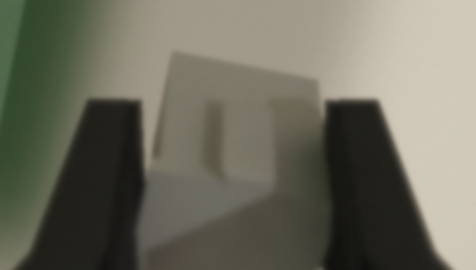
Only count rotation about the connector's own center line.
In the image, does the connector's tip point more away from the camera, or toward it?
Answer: away

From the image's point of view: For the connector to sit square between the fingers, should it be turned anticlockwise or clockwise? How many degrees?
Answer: anticlockwise, 12 deg
